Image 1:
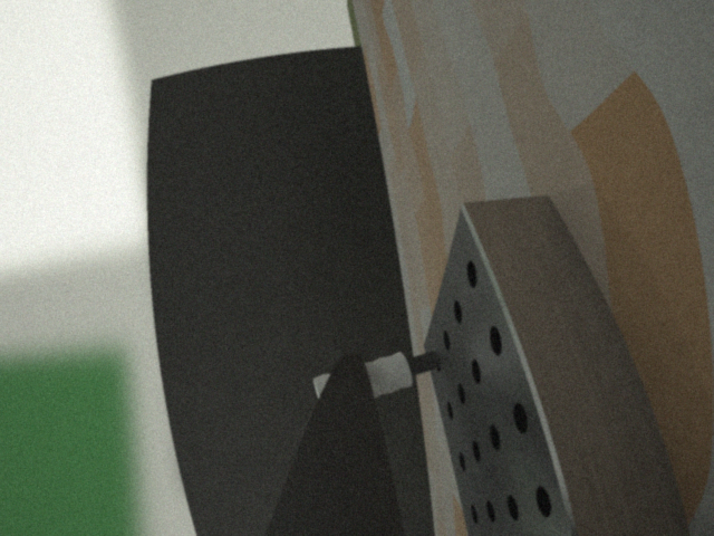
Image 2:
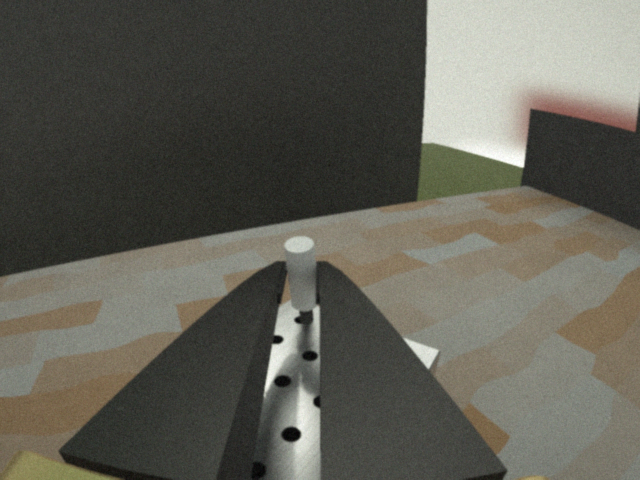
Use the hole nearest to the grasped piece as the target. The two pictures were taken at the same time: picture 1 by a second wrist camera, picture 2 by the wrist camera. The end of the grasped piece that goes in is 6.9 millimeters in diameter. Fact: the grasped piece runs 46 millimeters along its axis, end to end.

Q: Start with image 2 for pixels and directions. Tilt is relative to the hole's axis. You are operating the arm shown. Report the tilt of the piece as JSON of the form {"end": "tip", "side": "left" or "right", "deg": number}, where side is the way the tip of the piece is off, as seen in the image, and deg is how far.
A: {"end": "tip", "side": "right", "deg": 4}
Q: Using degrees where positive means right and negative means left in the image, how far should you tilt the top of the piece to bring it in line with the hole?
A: 4°
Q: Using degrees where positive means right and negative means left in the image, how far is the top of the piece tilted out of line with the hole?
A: -4°
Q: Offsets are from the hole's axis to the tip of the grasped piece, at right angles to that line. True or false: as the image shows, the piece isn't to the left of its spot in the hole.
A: True
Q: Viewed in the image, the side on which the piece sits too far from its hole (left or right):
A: Right
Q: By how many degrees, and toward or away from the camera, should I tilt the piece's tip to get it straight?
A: 9 degrees, toward the camera.
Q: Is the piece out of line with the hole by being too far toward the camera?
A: Yes
